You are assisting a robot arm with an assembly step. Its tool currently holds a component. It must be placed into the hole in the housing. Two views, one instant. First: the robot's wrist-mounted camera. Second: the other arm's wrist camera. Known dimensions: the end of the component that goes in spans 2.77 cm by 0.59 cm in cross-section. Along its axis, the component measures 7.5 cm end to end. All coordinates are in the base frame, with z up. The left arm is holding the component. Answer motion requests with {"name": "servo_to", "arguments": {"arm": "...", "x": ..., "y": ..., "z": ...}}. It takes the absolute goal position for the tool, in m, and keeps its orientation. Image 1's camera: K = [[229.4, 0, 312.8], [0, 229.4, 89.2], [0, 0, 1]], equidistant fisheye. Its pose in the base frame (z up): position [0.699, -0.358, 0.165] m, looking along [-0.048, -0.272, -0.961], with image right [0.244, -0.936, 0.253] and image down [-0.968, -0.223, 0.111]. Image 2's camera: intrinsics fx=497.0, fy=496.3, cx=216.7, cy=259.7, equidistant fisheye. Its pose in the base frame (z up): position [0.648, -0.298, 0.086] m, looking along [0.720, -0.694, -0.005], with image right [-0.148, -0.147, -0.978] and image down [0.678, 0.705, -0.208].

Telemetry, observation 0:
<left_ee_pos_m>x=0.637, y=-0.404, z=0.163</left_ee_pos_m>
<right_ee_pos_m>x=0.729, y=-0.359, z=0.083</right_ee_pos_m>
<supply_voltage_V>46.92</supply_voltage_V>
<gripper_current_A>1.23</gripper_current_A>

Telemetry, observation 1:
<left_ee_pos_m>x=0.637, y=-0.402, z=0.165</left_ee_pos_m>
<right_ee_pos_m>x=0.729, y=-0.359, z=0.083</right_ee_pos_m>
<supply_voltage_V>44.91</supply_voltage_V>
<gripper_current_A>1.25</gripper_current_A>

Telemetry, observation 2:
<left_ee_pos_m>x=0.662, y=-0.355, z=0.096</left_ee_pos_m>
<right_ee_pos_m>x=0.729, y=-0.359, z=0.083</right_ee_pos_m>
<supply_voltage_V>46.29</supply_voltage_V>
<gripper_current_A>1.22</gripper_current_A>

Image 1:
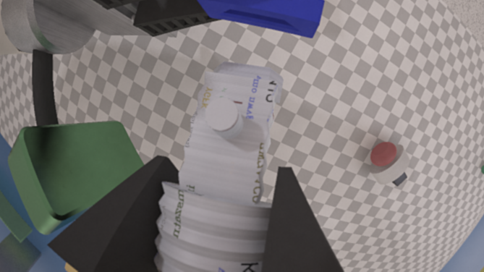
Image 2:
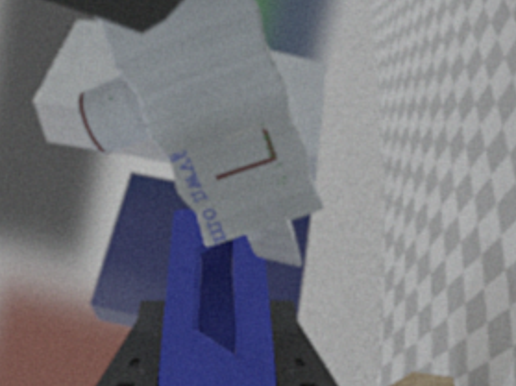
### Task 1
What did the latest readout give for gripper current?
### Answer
1.22 A

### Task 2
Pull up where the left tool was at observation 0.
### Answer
x=0.637, y=-0.404, z=0.163

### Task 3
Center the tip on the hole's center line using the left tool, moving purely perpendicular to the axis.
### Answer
{"name": "servo_to", "arguments": {"arm": "left", "x": 0.663, "y": -0.354, "z": 0.104}}
